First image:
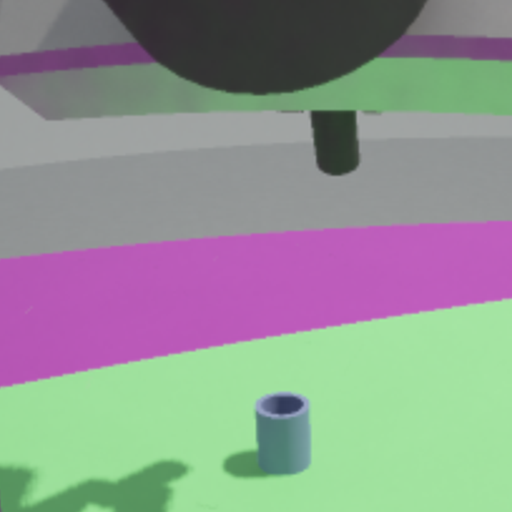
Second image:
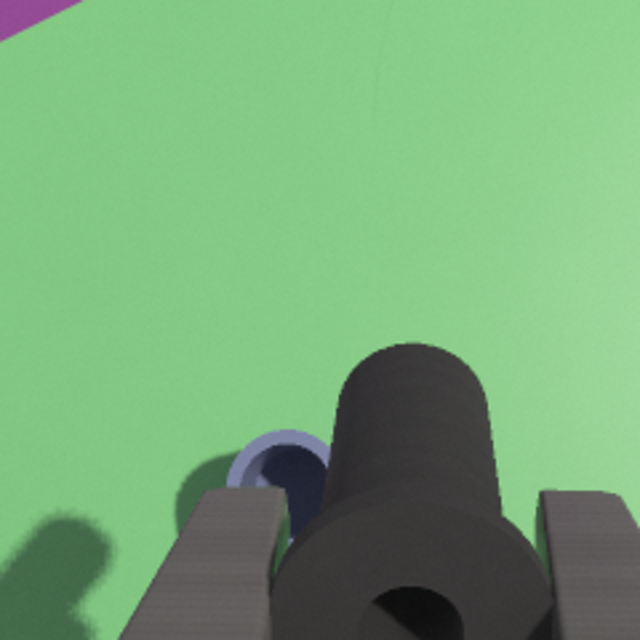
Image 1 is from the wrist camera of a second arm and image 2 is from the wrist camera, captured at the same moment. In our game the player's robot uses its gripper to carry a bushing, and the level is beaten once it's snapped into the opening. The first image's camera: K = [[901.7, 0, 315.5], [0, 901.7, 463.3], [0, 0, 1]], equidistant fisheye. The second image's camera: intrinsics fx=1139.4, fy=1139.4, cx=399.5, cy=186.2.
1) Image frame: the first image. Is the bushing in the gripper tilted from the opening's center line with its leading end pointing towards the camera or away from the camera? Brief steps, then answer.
If it were straight, the bushing would be seen about 77° from end-on
It's seen about 48° from end-on
Its back end leans 77 - 48 = 29° towards the camera, so its leading end points away from the camera
So: Away

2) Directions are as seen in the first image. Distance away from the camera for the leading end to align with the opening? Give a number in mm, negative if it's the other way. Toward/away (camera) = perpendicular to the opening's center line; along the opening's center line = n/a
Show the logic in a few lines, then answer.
Leading end at [338, 161], opening at [282, 404]
Gap along the axis ≈ 81.2 mm
Pushed straight in, it lands at [339, 399]
Its miss has a component of 4.0 px away from the camera
Scale that way ≈ 1.41 px/mm
Offset = 4.0 / 1.41 = 2.8 mm
So: -2.8
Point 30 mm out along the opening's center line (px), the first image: [279, 321]
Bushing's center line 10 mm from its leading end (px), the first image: [335, 136]
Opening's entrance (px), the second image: [285, 490]
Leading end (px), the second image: [412, 413]
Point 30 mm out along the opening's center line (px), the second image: [263, 489]
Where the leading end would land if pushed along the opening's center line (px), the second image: [405, 451]

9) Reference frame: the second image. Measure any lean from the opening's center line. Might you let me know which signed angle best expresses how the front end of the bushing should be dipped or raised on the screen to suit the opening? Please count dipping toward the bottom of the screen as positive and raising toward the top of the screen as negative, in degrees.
+30°

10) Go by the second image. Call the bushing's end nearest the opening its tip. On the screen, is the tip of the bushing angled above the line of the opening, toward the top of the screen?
Yes

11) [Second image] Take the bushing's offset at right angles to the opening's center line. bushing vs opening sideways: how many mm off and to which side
18.3 mm, right
